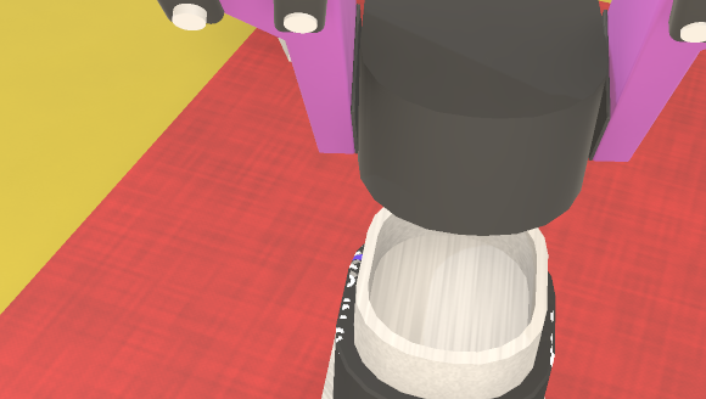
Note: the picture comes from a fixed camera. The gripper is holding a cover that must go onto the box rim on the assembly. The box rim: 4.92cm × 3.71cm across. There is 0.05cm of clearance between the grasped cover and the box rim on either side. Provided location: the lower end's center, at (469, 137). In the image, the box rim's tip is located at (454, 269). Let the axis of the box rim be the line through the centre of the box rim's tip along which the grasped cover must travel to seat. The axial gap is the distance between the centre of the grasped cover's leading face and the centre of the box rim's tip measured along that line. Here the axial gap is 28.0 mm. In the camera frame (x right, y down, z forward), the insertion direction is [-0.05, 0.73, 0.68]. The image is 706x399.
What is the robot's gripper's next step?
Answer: Tilt the cover's tail end 2 deg away from the camera, pivoting on its lower end. Roll it 5 deg clockwise, as seen from its tail end. Shift the cover 0.8 mm right and 6.5 mm towards the camera. Then slide it straight on.

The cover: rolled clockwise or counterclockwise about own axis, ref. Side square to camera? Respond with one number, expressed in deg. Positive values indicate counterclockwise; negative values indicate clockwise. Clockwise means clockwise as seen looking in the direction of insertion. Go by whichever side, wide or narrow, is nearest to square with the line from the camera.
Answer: 5

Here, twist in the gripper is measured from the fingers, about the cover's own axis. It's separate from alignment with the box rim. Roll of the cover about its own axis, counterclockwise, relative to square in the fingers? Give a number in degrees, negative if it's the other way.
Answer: 0
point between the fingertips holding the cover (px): (473, 106)
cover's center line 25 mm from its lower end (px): (482, 22)
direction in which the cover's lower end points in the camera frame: [-0.02, 0.71, 0.70]
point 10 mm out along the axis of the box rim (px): (459, 232)
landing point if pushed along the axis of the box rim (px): (453, 246)
